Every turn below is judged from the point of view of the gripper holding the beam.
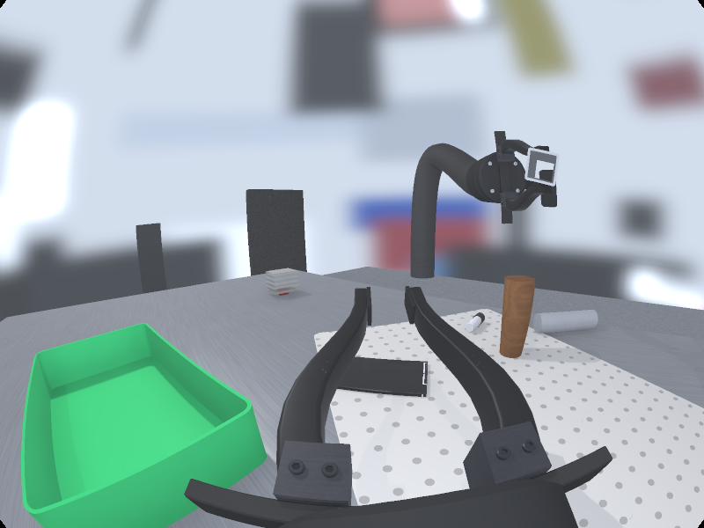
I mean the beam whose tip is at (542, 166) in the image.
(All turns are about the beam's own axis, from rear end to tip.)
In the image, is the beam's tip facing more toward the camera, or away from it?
toward

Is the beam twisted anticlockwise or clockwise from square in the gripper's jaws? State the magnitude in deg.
anticlockwise, 13°

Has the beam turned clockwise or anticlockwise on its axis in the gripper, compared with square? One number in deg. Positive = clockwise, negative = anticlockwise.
-13
